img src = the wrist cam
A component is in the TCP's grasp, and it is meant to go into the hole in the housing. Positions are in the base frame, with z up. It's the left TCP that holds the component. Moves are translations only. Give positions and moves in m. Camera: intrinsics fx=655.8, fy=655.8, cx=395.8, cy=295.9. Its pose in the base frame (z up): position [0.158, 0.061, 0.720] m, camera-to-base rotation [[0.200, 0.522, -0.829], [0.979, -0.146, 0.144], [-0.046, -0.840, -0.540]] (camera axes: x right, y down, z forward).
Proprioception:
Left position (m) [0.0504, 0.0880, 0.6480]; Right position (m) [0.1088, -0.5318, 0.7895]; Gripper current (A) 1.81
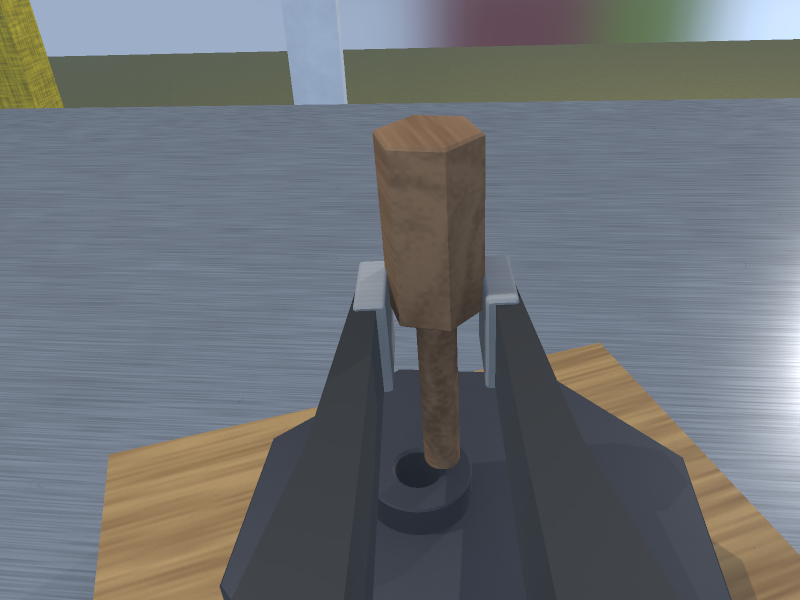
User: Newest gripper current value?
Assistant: 1.81 A
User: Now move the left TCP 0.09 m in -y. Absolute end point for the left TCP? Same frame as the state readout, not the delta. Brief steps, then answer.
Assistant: Now at [0.0504, 0.0880, 0.6480]
Move by [0.0000, -0.0900, 0.0000]
x: 0.0504 + 0.0000 = 0.0504
y: 0.0880 - 0.0900 = -0.0020
z: 0.6480 + 0.0000 = 0.6480
=> [0.0504, -0.0020, 0.6480]
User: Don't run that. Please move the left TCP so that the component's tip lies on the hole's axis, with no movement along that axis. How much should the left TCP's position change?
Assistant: [0.0001, -0.0057, 0.0000]
